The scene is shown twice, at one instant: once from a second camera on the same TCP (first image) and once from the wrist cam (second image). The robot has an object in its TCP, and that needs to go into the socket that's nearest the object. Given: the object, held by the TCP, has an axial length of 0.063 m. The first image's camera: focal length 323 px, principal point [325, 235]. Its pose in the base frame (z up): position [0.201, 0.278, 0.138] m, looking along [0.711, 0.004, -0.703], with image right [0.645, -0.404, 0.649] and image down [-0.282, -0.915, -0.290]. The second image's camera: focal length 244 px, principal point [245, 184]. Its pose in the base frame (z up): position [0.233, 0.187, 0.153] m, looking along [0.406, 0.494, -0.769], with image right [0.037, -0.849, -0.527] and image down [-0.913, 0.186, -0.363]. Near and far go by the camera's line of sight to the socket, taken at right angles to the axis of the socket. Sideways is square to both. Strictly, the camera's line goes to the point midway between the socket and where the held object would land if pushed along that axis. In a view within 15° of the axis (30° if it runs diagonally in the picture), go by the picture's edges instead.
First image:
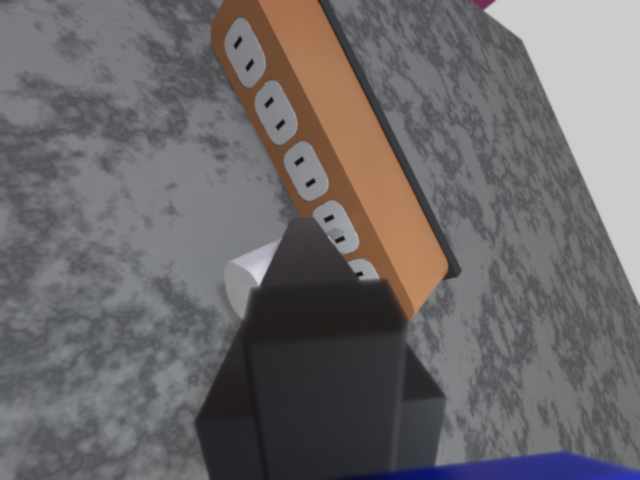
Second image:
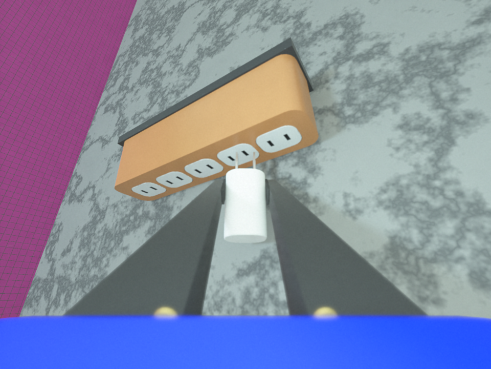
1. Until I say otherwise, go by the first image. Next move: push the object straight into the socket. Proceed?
Not yet. Tilt the object's rear end 3° toward the bottom of the picture, pivoting on its leading end. Turn it 32° counterclockwise, as seen from its rear end. Move the object 7.2 mm toward the top of the picture. Then guide it straight in.

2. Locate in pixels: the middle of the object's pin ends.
[340, 241]

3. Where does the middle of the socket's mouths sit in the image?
[334, 229]

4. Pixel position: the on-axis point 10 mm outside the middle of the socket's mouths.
[322, 236]

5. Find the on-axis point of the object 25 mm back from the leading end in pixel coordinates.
[308, 258]

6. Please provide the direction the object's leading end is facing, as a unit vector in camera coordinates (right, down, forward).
[0.63, -0.32, 0.70]

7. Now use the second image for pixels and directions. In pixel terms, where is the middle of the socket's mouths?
[238, 155]

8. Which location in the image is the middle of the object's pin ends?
[245, 153]

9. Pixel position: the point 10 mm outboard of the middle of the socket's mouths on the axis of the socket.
[238, 167]

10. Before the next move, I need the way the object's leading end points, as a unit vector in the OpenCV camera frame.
[0.00, -0.91, 0.42]

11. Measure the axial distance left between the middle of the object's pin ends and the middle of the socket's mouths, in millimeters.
1.5

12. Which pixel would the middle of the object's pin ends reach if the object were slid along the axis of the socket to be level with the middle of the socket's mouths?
[245, 152]

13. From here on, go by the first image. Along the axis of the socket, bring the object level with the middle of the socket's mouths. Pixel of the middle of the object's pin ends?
[341, 240]
